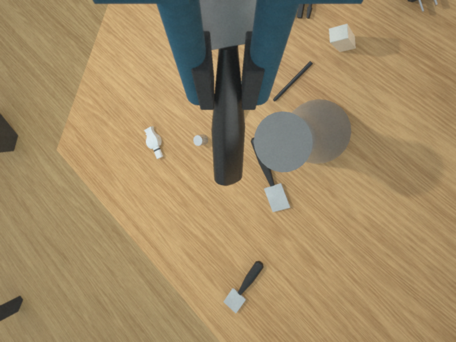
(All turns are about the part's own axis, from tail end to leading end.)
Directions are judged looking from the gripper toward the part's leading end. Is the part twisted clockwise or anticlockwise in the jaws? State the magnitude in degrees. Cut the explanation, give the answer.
Anticlockwise, 20 degrees
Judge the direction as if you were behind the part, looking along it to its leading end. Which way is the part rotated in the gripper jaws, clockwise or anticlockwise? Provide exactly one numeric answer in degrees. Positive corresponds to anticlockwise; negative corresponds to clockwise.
+20
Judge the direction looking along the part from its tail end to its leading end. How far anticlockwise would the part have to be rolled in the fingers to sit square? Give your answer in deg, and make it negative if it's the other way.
-20
